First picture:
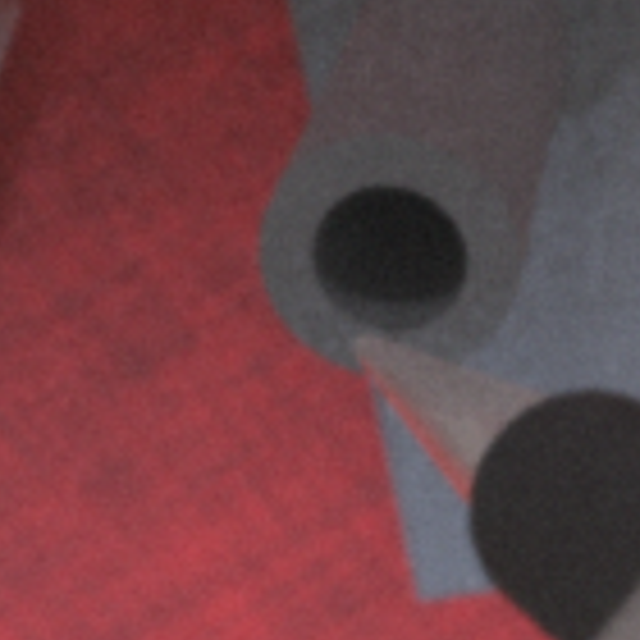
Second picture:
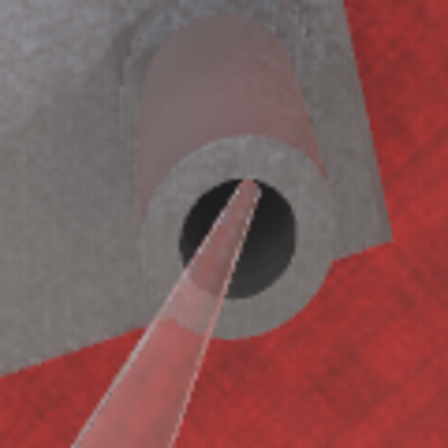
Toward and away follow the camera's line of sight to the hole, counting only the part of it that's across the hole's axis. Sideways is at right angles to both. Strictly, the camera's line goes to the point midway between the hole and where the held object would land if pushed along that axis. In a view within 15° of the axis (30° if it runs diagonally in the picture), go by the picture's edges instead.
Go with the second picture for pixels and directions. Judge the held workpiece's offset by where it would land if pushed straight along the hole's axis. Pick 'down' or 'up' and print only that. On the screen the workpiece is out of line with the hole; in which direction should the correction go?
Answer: down
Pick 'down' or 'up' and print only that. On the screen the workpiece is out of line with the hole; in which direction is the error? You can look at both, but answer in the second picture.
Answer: up
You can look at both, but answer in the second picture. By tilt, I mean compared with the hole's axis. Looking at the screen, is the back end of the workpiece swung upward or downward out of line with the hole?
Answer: downward
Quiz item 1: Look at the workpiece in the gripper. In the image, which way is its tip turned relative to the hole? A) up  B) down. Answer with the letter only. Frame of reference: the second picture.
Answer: A
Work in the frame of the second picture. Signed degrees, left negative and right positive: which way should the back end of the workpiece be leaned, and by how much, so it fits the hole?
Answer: +13°
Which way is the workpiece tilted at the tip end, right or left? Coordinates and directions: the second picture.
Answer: Right
